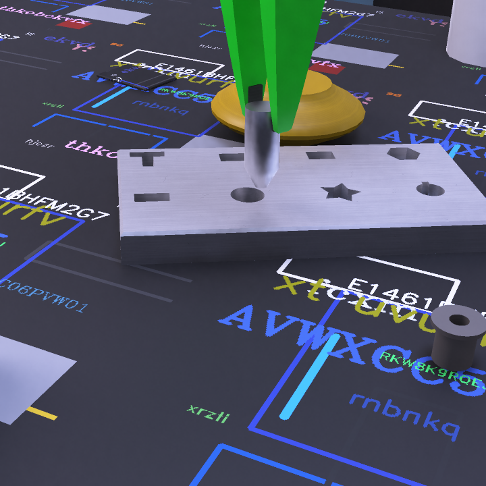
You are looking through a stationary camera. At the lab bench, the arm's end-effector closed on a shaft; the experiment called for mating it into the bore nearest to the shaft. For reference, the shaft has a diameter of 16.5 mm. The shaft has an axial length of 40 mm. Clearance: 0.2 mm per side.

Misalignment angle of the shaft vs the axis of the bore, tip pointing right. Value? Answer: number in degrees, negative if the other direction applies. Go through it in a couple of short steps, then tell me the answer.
Tip at (261, 185)
30 mm back along its center line: (262, 126)
If it were straight, that would be at (264, 127)
The difference has a component of 2.0 px left
At about 2.16 px/mm, that's 2.0 / 2.16 = 0.9 mm
Its back end leans asin(0.9 / 30) = 2° that way, so its tip points right
Answer: +2

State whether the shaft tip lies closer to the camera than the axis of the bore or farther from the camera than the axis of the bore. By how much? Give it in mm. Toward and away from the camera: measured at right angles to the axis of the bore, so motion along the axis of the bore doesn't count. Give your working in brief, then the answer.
Tip at (261, 185), bore at (247, 194)
Gap along the axis ≈ 9.5 mm
Pushed straight in, it lands at (260, 203)
Its miss has a component of 8.2 px closer to the camera
Scale that way ≈ 0.91 px/mm
Offset = 8.2 / 0.91 = 9.0 mm
Answer: 9.0 mm closer

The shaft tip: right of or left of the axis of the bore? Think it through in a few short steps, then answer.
Tip at (261, 185), bore at (247, 194)
Gap along the axis ≈ 9.5 mm
Pushed straight in, it lands at (260, 203)
Its miss has a component of 13.1 px right
Scale that way ≈ 2.04 px/mm
Offset = 13.1 / 2.04 = 6.4 mm
Answer: Right

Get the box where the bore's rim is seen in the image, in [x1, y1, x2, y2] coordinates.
[230, 187, 264, 202]

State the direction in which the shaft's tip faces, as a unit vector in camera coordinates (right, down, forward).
[-0.01, 0.89, 0.46]
